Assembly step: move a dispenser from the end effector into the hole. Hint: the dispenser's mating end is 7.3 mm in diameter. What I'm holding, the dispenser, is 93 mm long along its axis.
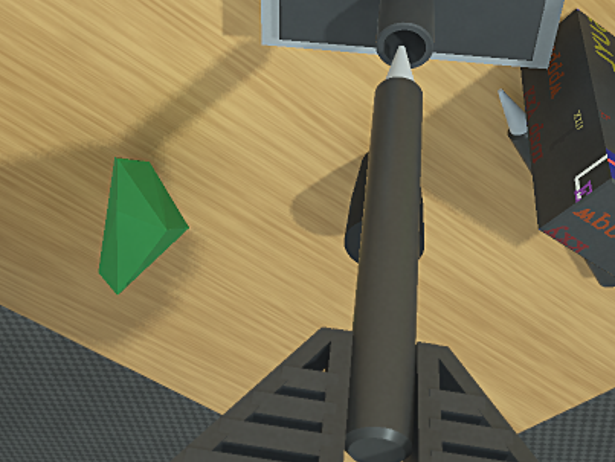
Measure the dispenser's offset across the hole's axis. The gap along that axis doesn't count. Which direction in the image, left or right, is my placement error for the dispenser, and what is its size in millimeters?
Left, 1 mm
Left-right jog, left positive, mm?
-1 mm
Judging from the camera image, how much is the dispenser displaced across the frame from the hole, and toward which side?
1 mm toward the left
